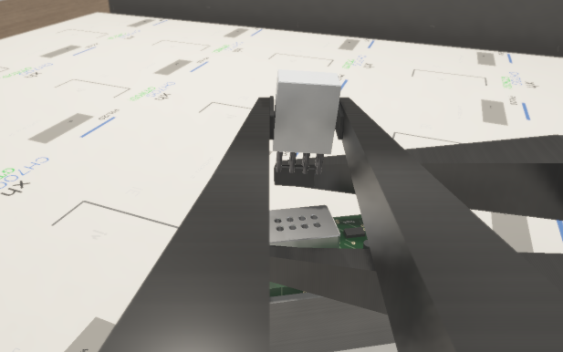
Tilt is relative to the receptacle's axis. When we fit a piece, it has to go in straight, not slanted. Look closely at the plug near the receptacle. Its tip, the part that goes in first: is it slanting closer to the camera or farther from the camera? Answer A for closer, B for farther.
B
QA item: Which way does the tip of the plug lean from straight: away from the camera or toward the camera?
The tip leans 3° away from the camera.
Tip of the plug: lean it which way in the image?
Right
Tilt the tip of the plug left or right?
Right
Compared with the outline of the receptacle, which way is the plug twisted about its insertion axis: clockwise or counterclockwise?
It's twisted clockwise.
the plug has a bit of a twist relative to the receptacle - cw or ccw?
cw
